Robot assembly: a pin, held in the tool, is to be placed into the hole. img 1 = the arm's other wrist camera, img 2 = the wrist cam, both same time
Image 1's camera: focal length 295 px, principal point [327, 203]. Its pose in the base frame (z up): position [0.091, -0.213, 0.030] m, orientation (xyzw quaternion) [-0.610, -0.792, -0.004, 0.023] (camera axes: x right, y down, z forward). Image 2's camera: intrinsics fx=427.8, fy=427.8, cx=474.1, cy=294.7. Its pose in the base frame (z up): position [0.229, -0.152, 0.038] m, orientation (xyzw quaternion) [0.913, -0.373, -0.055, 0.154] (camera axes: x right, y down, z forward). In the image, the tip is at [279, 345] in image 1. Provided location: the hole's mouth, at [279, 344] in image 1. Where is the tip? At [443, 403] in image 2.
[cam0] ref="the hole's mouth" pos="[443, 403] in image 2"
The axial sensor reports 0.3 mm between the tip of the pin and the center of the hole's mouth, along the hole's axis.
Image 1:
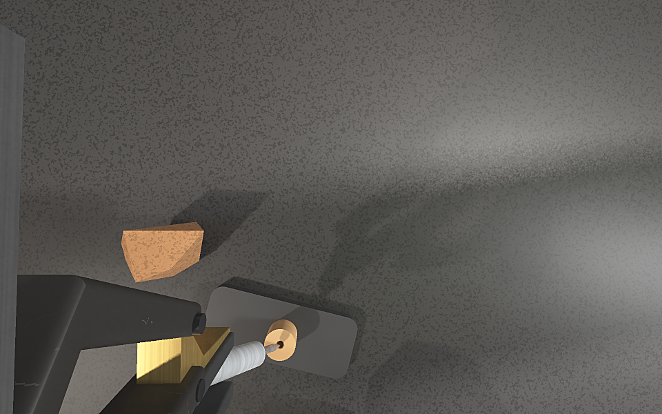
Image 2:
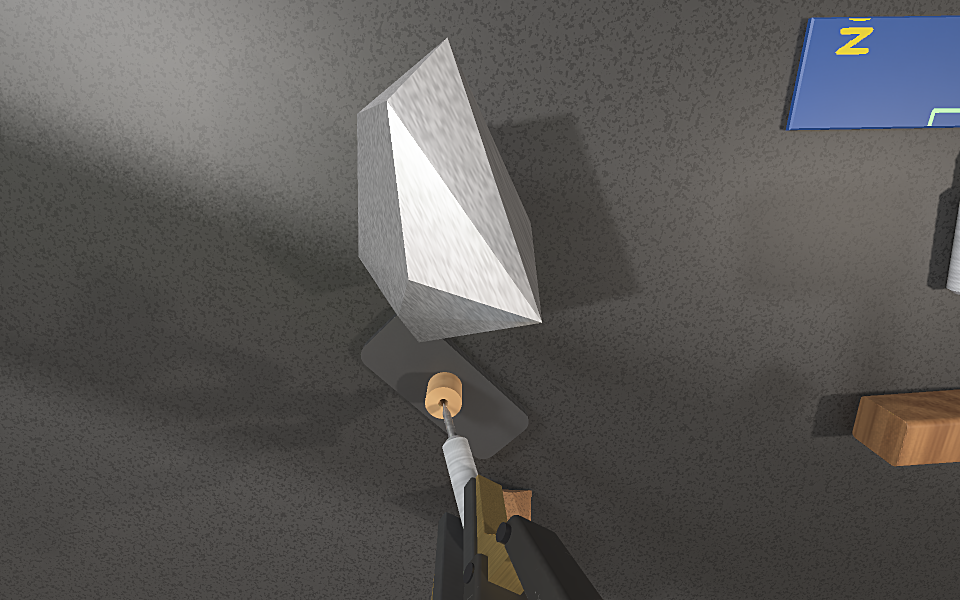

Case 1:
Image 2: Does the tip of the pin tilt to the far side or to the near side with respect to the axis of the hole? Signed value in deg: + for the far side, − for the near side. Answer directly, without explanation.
-24

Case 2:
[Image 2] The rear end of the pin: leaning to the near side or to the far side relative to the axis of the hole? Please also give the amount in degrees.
Far side, 24 deg

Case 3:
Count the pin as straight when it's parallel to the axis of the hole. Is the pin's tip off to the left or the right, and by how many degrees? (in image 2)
The left, 18°

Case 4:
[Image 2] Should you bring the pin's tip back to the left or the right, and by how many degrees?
The right, 18°
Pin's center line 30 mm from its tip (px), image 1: [234, 360]
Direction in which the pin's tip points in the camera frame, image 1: [0.41, 0.23, 0.88]
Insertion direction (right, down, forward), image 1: [-0.04, 0.02, 1.00]
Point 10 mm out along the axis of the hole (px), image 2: [441, 418]
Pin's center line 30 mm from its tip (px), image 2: [464, 476]
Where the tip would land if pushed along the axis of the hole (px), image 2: [443, 403]
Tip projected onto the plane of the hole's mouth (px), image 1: [279, 345]
